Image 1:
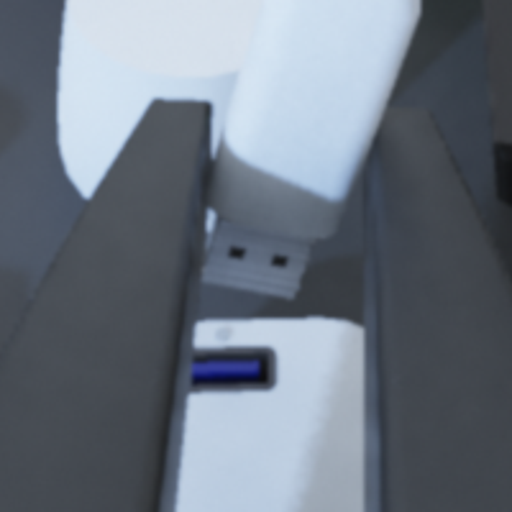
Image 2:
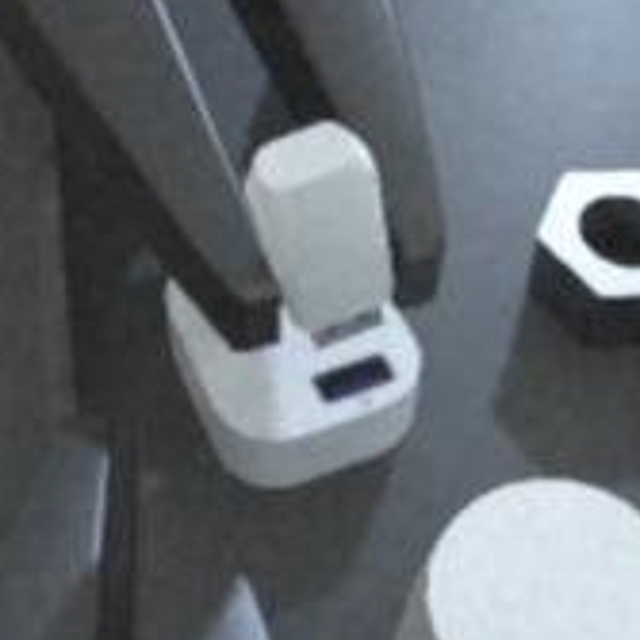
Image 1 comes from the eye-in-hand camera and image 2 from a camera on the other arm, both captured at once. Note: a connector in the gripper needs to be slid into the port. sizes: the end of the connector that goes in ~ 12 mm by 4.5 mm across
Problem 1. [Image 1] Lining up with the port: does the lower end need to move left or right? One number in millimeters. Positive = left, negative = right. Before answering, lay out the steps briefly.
Lower end at (247, 278), port at (221, 369)
Gap along the axis ≈ 17.3 mm
Pushed straight in, it lands at (243, 360)
Its miss has a component of 21.3 px right
Scale that way ≈ 7.69 px/mm
Offset = 21.3 / 7.69 = 2.8 mm
Answer: 2.8
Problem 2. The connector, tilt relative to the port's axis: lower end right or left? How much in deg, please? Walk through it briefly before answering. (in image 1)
Lower end at (247, 278)
30 mm back along its center line: (312, 86)
If it were straight, that would be at (254, 109)
The difference has a component of 58.2 px right
At about 8.91 px/mm, that's 58.2 / 8.91 = 6.5 mm
Its upper end leans asin(6.5 / 30) = 13° that way, so its lower end points left
Answer: Left, 13 degrees
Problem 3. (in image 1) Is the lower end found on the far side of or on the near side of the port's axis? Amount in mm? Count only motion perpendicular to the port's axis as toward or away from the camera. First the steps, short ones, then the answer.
Image 1: lower end at (247, 278), port at (221, 369)
Image 2: lower end at (346, 326), port at (354, 378)
Let g be the gap along the axis, d the offset away from image 1's camera, and s the offset to the right in image 1
s ≈ 2.8 mm
In image 1 it looks 10.7 mm out along the axis: 0.56 g + 0.83 d - 0.01 s = 10.7
In image 2 it looks 8.2 mm out along the axis: 0.59 g - 0.72 d - 0.36 s = 8.2
Solving: g = 17.2 mm, d = 1.3 mm
Answer: Far side, 1.3 mm
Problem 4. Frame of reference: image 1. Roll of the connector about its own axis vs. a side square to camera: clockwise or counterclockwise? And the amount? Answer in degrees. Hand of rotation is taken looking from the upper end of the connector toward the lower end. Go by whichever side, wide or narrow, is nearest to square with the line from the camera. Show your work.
Across its lower end, its midline runs from (199, 269) to (294, 287)
Square to the camera, that would run from (201, 263) to (293, 293)
So it's rolled about 11° counterclockwise
Answer: Counterclockwise, 11 degrees
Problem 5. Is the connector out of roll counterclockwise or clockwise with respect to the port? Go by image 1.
Clockwise
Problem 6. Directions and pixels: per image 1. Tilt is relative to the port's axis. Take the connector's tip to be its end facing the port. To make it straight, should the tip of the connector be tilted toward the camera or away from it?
The tip should be tilted 9° away from the camera.
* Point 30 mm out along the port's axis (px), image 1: (226, 219)
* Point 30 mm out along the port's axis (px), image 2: (362, 264)
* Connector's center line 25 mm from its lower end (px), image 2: (328, 252)
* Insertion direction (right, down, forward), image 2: [0.04, 0.67, 0.74]
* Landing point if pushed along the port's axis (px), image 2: (342, 388)
